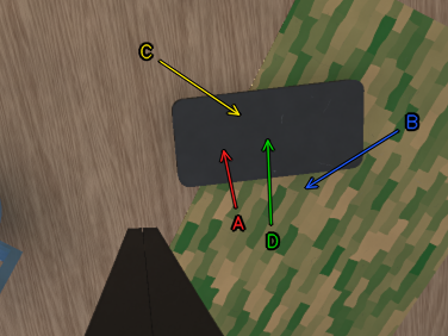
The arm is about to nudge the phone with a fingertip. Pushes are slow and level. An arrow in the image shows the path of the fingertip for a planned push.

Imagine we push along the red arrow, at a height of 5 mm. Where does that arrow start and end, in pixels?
From [235, 207] to [223, 151]

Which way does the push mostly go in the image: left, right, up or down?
up

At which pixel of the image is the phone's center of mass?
[267, 133]

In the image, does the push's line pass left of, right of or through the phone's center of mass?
Left of it

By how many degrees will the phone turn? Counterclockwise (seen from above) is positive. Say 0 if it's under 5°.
-18
